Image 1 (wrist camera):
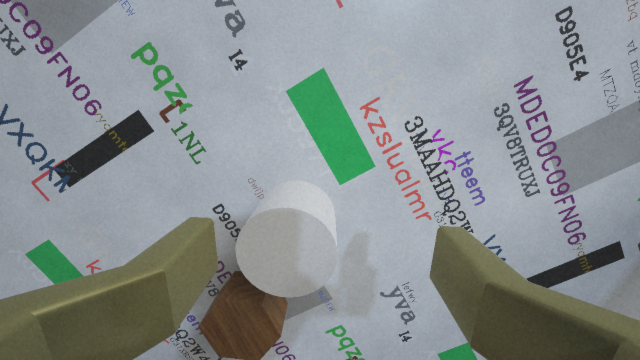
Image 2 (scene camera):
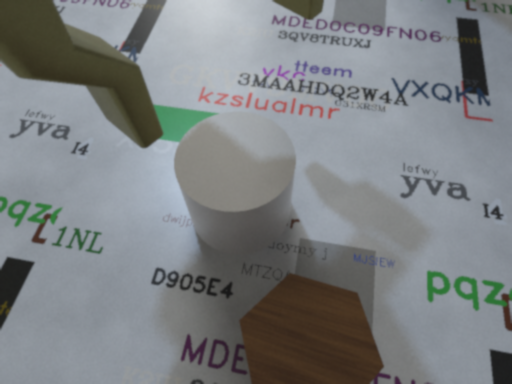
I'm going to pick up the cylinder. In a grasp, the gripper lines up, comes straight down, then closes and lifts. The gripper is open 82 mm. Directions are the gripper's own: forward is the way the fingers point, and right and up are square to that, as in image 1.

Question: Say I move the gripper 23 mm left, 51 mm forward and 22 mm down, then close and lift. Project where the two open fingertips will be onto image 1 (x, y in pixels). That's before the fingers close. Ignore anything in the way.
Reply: [218, 232] and [355, 237]

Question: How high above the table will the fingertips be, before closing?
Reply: 24 mm

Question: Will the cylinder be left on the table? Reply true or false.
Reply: false
